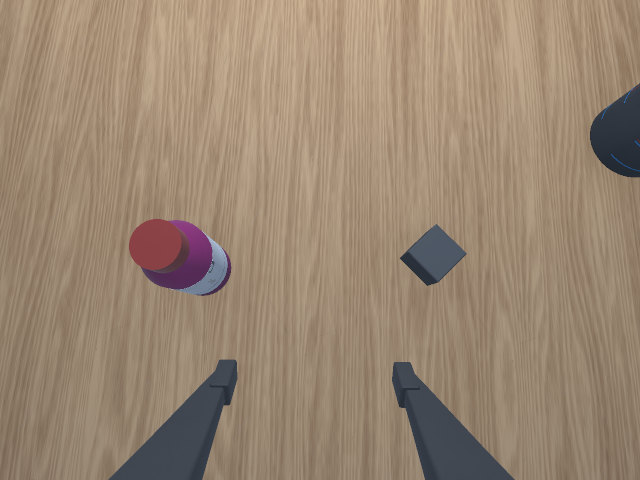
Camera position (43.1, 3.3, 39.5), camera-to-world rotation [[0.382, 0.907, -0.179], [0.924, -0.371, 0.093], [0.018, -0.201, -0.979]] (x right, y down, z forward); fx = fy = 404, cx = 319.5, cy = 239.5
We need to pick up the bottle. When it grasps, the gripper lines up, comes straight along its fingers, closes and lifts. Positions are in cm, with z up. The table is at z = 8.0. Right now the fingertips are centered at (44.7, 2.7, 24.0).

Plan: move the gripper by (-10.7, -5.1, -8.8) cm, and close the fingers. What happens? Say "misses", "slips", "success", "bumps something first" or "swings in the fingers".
success
